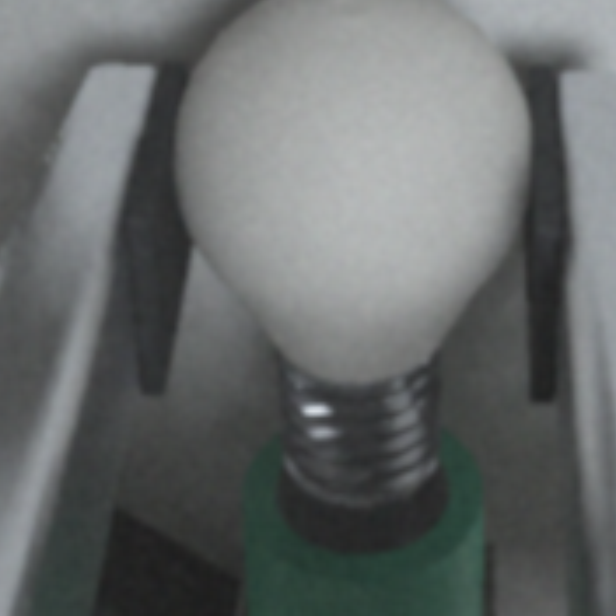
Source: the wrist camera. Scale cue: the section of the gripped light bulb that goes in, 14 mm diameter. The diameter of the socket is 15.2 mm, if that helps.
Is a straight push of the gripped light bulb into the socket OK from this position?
Yes. It's lined up and straight, so guide it straight in.

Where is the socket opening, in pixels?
(362, 489)

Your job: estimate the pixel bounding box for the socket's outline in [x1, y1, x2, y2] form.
[275, 428, 449, 555]

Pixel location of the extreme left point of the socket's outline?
(275, 491)

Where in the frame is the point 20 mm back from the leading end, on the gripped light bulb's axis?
(356, 266)

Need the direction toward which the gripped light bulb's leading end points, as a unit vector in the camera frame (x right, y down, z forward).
[0.01, 0.87, 0.50]

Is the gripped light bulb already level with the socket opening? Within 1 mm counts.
no

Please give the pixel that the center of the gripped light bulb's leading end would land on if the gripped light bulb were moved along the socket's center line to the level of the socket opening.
(362, 491)

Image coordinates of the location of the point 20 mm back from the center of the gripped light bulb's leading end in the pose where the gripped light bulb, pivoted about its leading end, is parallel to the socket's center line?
(357, 266)
